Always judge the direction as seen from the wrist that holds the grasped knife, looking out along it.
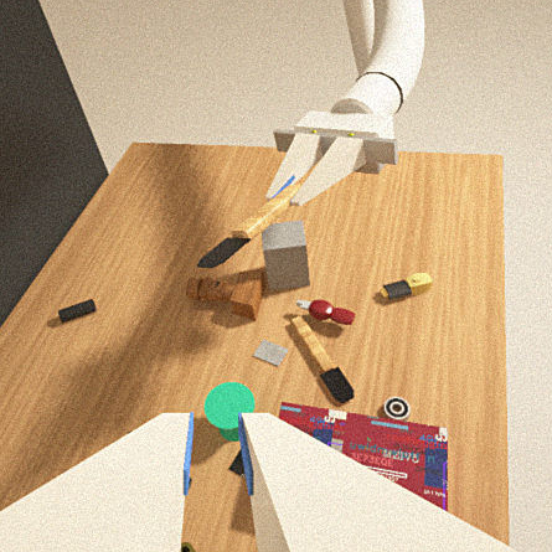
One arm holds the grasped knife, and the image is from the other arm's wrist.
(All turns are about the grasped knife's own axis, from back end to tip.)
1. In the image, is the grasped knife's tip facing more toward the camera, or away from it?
Toward
